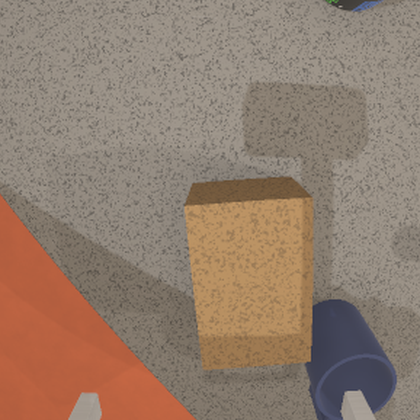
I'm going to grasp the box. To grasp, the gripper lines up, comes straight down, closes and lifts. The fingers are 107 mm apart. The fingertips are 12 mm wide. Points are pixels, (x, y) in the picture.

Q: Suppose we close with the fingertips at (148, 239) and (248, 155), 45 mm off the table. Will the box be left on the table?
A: Yes.
